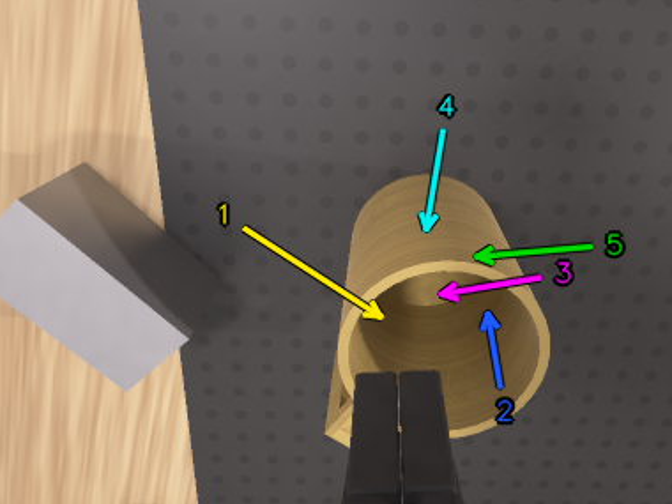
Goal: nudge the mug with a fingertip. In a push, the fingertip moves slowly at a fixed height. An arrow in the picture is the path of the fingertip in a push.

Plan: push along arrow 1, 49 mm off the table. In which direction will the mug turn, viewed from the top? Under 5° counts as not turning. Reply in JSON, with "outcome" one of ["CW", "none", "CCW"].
{"outcome": "CCW"}
